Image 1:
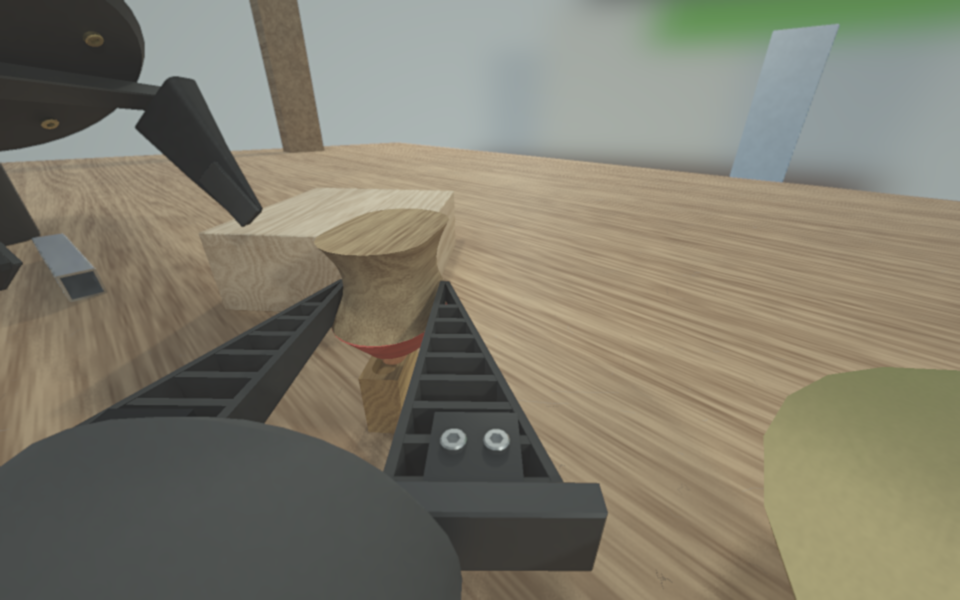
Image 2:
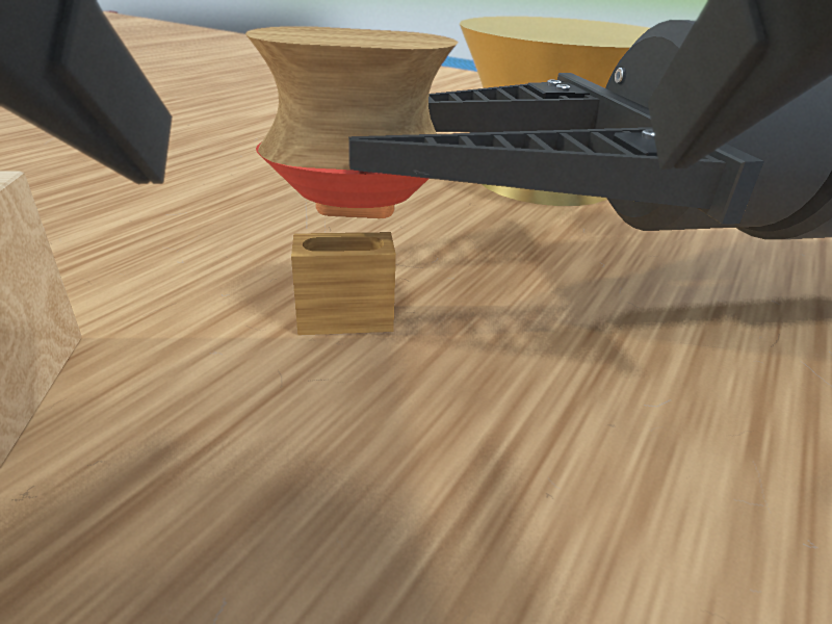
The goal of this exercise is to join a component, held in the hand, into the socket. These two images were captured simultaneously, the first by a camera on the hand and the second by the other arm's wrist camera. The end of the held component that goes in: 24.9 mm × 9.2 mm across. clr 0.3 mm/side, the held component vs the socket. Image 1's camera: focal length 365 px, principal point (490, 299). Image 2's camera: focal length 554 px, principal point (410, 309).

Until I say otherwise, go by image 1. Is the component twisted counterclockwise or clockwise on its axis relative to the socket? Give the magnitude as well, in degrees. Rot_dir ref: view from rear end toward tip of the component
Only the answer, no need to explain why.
clockwise, 8°

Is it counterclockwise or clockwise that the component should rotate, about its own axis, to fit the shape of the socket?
counterclockwise

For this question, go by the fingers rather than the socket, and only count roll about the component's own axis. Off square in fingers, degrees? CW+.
+12°

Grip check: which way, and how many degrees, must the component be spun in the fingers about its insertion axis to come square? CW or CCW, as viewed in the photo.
CCW 12°

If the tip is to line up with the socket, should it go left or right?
left

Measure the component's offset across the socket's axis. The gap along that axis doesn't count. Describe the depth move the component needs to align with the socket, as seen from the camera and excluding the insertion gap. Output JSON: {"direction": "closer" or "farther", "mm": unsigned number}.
{"direction": "farther", "mm": 6}
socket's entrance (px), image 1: (389, 355)
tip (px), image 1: (401, 347)
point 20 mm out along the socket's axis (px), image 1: (384, 315)
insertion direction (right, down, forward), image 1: [-0.01, 0.89, 0.46]
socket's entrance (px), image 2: (343, 243)
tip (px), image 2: (355, 211)
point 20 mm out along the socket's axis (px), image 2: (341, 182)
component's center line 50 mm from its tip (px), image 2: (353, 37)
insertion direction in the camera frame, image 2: [-0.04, 0.83, 0.55]
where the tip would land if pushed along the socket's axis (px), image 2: (355, 233)
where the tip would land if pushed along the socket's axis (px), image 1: (403, 362)
